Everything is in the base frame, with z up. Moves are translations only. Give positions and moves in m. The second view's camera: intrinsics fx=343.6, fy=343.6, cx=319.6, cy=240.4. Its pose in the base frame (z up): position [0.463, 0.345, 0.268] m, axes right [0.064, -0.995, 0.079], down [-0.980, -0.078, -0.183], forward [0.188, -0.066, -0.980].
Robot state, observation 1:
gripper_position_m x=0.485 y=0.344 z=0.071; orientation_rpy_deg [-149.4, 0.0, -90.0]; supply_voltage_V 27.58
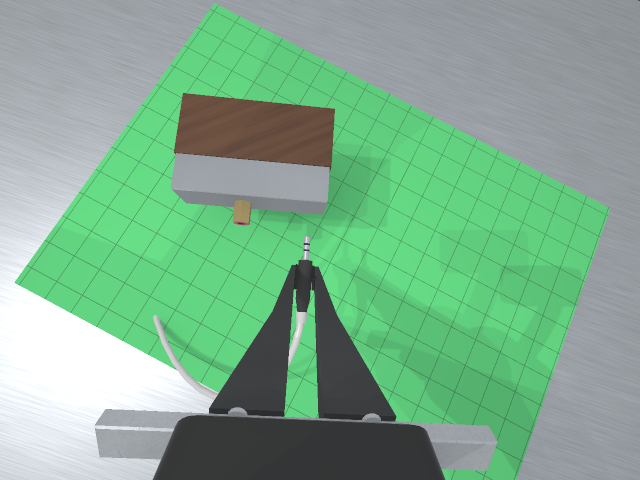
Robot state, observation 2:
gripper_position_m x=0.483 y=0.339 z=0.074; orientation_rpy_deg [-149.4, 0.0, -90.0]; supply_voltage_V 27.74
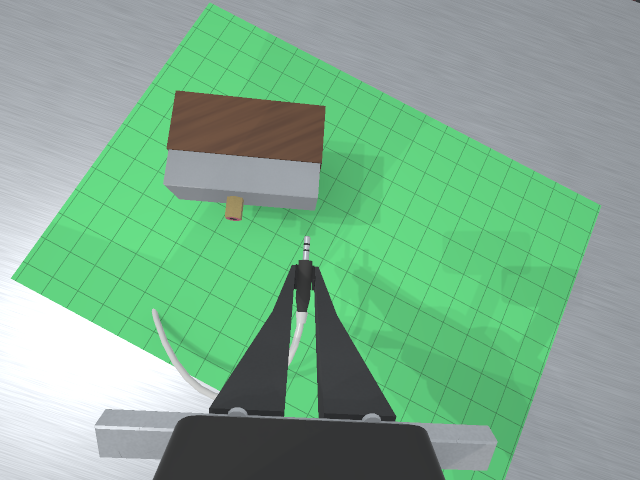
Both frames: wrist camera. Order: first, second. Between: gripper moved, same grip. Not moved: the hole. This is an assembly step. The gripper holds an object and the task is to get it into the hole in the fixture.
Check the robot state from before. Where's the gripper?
x=0.483 y=0.339 z=0.074

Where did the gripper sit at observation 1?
x=0.485 y=0.344 z=0.071
